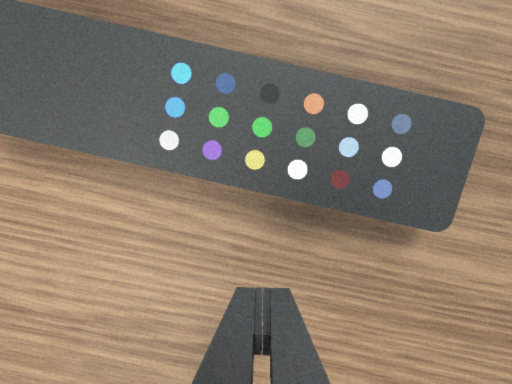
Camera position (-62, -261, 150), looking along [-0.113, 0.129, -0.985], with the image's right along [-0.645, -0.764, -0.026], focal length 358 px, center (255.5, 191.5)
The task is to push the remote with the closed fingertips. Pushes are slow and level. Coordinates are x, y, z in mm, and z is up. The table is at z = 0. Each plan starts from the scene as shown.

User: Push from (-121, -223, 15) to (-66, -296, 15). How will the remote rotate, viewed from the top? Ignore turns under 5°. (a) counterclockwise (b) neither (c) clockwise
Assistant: a

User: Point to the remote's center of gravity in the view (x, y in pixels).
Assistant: (232, 120)

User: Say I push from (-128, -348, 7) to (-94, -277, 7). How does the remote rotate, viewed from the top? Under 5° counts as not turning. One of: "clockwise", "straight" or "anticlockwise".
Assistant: clockwise

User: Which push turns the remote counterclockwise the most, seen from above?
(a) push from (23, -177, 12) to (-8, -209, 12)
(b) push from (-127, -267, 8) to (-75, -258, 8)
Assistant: (b)

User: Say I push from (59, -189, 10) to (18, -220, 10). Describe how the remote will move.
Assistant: It slides along with almost no turn.

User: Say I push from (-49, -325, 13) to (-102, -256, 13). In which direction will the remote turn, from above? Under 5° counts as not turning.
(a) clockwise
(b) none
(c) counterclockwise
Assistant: a

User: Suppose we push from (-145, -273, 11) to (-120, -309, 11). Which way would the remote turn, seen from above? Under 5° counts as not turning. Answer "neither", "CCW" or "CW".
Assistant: CCW

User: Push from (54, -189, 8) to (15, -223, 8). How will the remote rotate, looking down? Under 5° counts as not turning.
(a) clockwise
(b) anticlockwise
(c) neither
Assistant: c
